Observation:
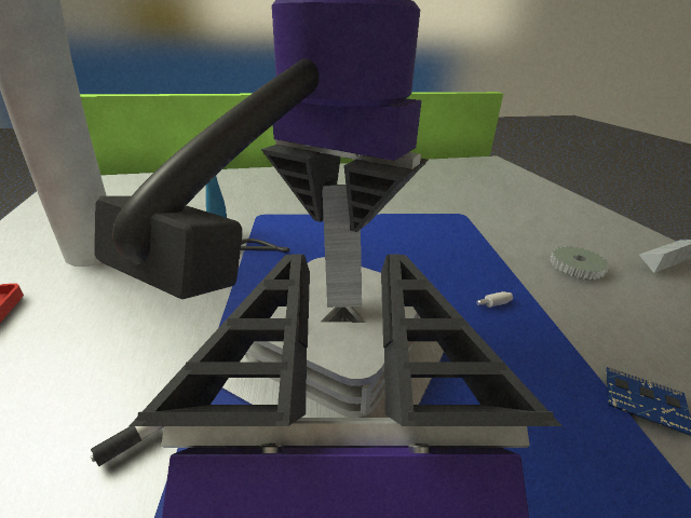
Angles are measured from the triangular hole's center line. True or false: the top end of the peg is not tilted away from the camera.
False

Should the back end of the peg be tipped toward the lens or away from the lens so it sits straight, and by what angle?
Toward the lens, 17°

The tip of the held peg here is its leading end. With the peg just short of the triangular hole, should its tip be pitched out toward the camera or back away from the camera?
Back away from the camera

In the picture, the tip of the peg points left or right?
right
